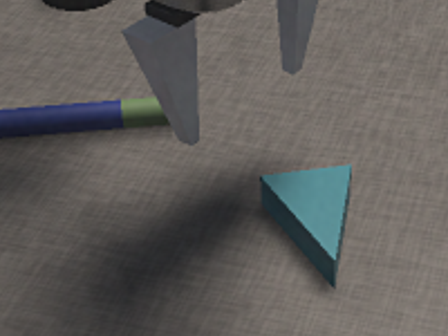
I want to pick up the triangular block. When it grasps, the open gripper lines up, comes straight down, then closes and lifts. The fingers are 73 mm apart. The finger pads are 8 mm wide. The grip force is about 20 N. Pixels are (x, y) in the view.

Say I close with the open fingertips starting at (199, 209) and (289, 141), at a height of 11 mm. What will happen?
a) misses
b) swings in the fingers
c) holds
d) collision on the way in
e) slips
a
